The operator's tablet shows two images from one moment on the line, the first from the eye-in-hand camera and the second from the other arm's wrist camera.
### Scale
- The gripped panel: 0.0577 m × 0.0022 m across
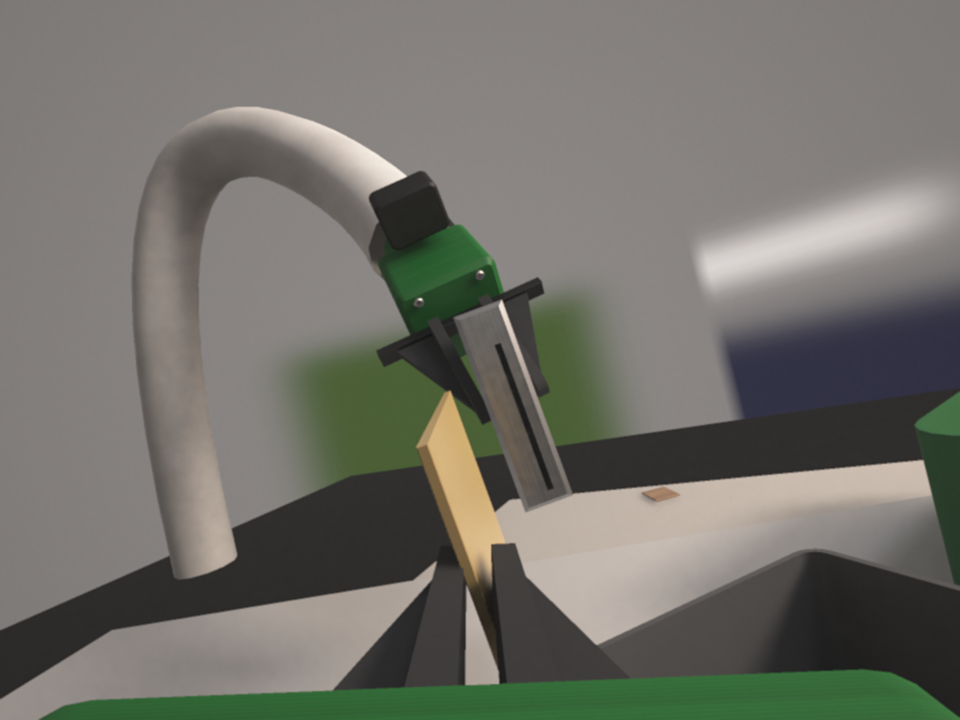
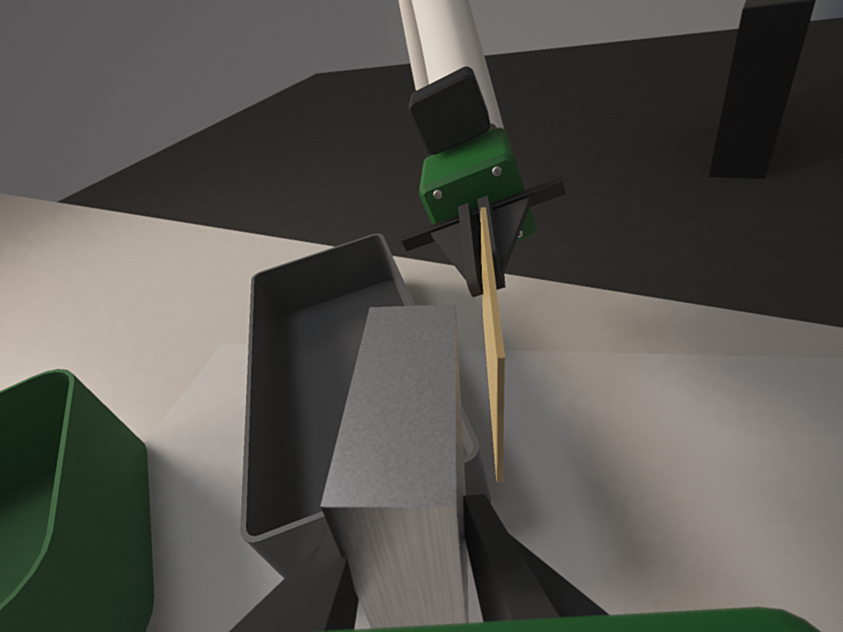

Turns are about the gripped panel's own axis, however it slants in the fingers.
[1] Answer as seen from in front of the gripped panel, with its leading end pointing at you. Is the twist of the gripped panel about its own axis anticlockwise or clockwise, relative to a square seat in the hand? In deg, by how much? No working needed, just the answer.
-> clockwise, 18°
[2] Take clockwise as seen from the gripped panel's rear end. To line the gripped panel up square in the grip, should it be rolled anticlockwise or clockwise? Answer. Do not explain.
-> clockwise
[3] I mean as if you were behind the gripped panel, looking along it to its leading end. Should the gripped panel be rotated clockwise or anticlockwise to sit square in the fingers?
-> clockwise
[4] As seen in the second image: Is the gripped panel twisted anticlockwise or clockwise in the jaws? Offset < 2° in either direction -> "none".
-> clockwise
